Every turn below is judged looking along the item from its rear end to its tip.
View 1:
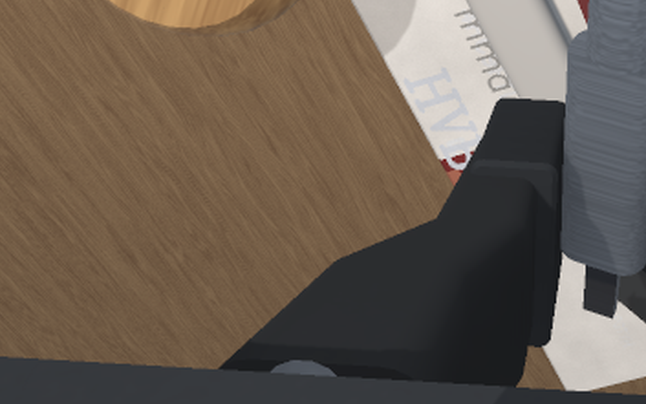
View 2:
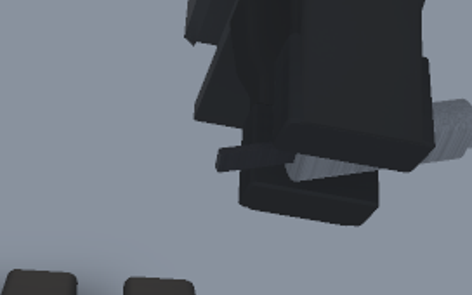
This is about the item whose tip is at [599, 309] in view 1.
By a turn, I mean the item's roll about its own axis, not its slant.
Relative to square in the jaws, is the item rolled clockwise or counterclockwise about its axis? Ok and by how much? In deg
clockwise, 16.1 degrees
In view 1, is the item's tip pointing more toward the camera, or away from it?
away
